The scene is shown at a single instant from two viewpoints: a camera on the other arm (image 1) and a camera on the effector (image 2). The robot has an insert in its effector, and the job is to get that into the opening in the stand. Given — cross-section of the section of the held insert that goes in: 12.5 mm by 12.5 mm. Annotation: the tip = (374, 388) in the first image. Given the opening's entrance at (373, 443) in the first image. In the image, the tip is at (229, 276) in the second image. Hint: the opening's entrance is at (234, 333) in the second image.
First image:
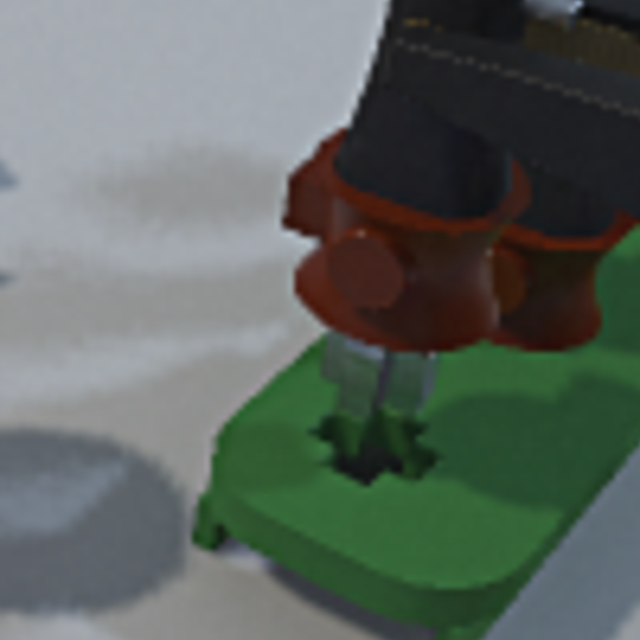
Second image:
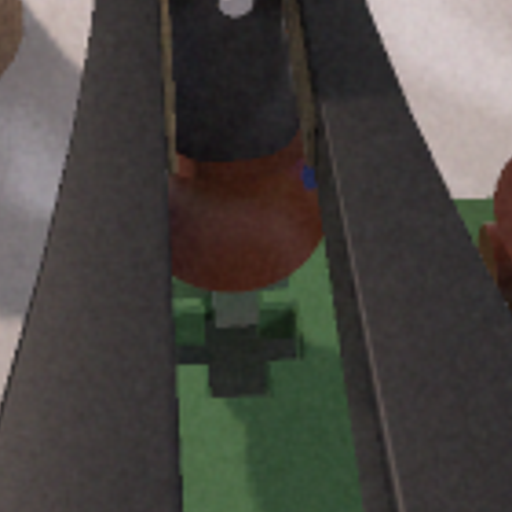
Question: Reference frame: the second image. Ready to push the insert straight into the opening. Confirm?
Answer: Not yet. Turn the insert 3° clockwise, as seen from its back end. Move the insert 1.2 mm closer to the camera. Then slide it straight in.

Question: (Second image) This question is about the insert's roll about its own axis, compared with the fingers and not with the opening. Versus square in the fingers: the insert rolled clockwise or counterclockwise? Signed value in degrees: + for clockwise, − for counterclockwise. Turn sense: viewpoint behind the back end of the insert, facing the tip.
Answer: -3

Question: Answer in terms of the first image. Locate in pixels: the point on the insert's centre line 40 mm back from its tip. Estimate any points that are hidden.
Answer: (441, 83)

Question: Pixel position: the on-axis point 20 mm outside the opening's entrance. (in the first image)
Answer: (404, 308)

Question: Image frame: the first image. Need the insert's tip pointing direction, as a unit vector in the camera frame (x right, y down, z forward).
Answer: [-0.03, 0.74, 0.68]

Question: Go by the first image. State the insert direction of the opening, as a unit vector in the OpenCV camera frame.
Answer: [-0.03, 0.74, 0.67]

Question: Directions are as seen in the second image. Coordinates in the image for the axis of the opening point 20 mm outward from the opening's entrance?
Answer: (233, 213)

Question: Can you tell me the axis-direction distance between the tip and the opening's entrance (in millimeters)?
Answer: 8.0 mm

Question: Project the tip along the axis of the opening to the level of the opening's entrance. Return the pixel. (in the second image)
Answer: (230, 323)

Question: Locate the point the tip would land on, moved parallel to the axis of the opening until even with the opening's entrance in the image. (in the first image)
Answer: (363, 440)

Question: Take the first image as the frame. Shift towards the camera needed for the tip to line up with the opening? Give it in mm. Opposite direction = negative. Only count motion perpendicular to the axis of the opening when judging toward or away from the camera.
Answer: 0.2

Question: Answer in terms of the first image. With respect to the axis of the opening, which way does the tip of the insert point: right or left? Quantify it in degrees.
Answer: 0°

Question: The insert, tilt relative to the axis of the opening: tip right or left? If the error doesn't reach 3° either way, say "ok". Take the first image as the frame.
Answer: ok
